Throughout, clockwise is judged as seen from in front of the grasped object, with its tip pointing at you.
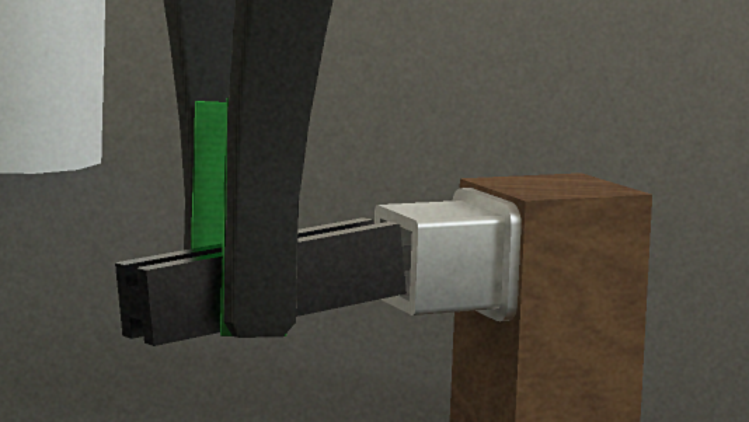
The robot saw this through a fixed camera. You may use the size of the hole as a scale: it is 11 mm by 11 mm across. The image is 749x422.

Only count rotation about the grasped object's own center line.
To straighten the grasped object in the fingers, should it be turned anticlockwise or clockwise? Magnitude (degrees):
4° clockwise

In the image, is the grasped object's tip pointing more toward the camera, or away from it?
away
